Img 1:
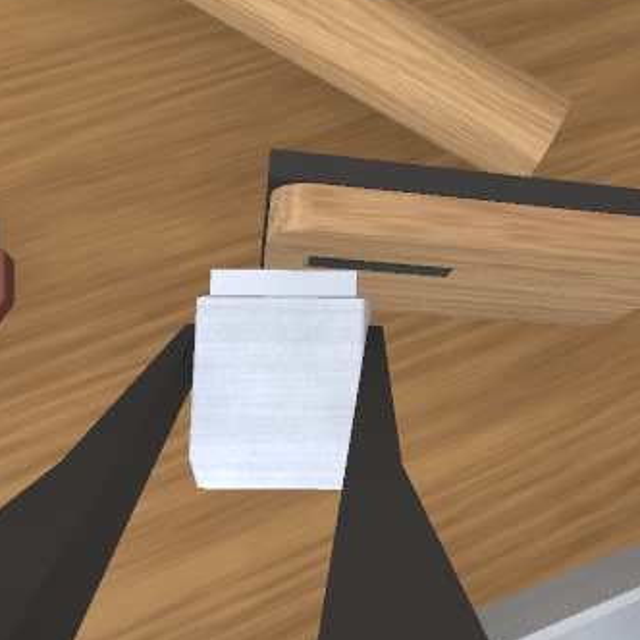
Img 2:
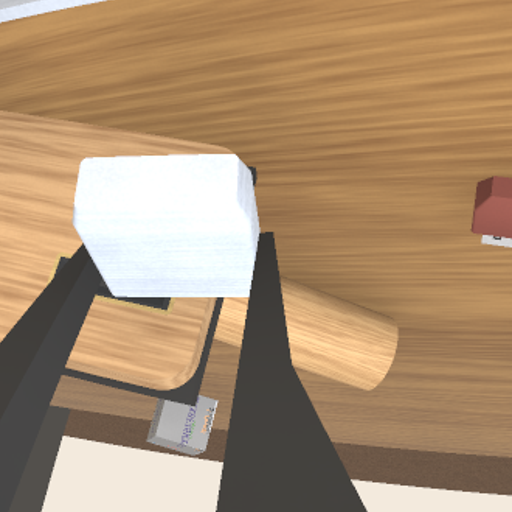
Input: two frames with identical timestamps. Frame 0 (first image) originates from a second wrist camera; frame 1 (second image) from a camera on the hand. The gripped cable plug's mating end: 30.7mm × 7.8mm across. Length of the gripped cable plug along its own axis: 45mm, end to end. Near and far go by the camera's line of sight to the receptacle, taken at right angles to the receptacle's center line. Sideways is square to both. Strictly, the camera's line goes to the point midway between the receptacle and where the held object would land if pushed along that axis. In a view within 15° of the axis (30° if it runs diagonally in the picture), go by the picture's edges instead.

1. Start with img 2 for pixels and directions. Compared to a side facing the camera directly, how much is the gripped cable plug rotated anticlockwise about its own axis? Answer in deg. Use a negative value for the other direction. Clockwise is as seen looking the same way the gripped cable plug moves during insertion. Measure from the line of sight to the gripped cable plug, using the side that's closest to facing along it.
-21

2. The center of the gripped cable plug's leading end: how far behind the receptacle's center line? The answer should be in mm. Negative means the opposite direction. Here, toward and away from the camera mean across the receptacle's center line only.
-9.9

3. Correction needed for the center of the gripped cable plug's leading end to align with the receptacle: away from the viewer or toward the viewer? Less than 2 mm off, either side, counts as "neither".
away

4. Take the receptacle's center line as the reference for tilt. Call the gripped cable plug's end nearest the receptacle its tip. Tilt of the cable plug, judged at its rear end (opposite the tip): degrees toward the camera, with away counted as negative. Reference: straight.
-2°

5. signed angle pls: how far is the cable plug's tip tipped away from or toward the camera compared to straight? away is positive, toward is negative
-2°

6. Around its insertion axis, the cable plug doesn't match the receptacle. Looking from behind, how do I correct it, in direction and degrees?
Clockwise by 12°
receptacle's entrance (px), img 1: [380, 267]
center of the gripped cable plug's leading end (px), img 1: [287, 273]
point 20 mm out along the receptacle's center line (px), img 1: [377, 358]
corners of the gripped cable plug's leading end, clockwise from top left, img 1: [211, 268], [356, 269], [359, 278], [219, 276]
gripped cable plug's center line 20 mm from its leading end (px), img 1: [283, 365]
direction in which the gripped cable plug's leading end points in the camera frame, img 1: [0.01, -0.99, 0.15]
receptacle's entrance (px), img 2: [112, 282]
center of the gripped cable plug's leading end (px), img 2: [191, 282]
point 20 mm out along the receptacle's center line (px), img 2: [92, 247]
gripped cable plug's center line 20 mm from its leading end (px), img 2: [177, 243]
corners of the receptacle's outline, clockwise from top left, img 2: [60, 256], [176, 280], [167, 310], [50, 285]
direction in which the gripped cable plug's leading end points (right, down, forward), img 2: [0.01, 0.46, 0.89]
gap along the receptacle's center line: 2.2 mm
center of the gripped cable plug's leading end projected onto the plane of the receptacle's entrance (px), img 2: [192, 286]
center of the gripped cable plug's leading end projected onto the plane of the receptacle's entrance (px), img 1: [287, 263]
